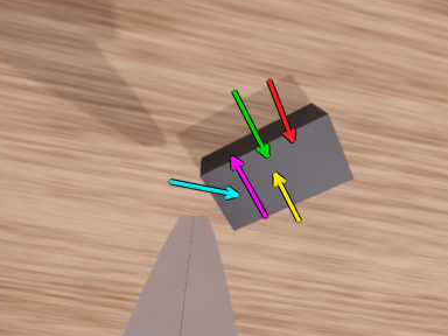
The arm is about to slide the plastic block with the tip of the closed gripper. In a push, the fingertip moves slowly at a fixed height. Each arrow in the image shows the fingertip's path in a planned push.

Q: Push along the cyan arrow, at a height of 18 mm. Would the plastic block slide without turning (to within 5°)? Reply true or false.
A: false
